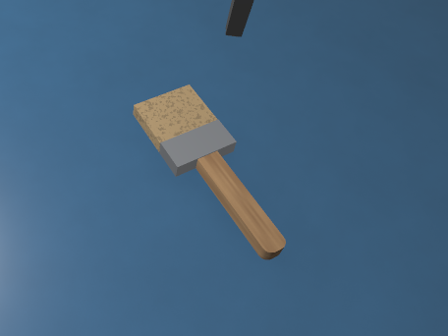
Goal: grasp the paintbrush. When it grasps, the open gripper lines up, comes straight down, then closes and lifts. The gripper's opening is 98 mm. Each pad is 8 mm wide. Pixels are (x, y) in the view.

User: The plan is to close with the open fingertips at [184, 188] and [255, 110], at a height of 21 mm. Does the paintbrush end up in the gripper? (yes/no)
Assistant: no
